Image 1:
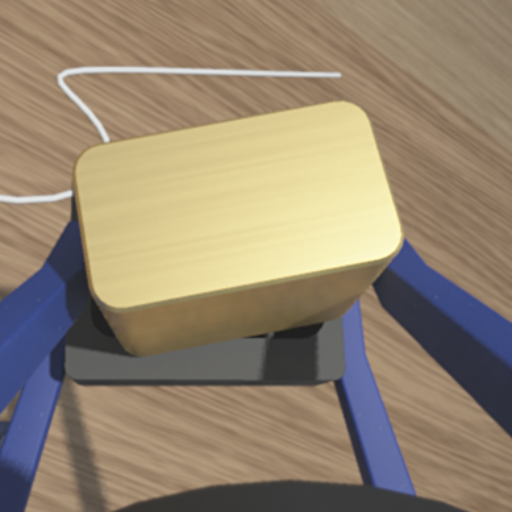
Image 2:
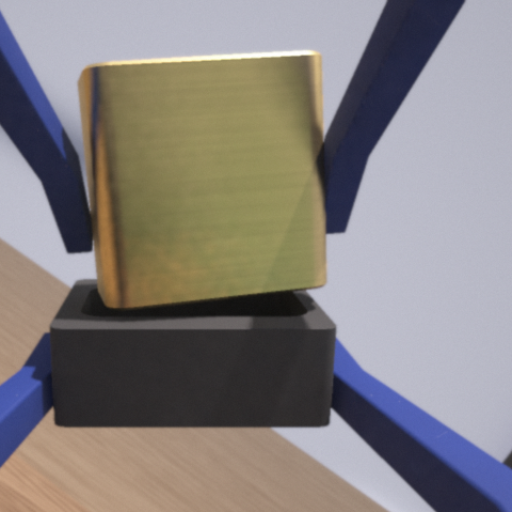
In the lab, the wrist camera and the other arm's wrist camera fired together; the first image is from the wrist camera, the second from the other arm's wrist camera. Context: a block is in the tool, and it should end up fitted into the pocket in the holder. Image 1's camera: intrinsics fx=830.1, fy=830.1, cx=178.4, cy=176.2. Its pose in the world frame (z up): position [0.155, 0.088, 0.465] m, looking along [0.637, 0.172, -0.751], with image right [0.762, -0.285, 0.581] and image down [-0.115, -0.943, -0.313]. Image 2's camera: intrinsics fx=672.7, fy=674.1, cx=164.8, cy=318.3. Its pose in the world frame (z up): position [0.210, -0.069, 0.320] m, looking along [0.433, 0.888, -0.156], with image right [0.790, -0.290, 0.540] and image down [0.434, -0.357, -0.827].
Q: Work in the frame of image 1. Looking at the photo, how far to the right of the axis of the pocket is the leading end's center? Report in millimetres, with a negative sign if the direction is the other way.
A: 4.3

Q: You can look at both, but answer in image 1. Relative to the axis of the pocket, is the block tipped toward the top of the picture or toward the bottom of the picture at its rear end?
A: Up

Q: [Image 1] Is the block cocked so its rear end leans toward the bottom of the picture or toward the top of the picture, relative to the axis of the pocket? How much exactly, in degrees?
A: 2.7° up

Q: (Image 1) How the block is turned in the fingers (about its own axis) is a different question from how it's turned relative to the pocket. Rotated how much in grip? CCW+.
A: +10.6°

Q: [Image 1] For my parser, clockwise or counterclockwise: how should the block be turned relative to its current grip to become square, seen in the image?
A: clockwise

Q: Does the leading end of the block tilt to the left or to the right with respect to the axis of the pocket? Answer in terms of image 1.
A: Right

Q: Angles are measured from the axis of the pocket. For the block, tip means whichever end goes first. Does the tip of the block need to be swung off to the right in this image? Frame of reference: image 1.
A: No.

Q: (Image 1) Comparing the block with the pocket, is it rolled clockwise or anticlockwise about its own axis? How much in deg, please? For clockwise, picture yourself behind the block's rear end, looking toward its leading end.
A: 10.6° anticlockwise

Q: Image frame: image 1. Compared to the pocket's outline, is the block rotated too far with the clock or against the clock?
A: against

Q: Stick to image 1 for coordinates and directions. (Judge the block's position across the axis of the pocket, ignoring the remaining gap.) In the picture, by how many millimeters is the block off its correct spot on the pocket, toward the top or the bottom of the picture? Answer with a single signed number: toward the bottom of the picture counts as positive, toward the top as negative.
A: +1.2 mm

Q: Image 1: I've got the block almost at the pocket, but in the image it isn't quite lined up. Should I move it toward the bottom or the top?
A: top
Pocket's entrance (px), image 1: [208, 270]
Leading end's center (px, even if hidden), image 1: [226, 272]
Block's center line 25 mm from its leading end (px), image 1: [229, 247]
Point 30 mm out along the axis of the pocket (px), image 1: [219, 245]
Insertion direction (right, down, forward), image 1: [-0.05, 0.30, 0.95]
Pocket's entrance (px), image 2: [192, 300]
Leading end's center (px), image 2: [208, 288]
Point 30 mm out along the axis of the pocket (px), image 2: [193, 192]
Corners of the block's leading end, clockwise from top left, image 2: [99, 290], [286, 270], [330, 287], [111, 312]
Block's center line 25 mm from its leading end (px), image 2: [202, 198]
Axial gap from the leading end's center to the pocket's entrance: 3.6 mm
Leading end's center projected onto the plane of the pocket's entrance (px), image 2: [208, 301]
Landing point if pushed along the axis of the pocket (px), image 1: [225, 275]
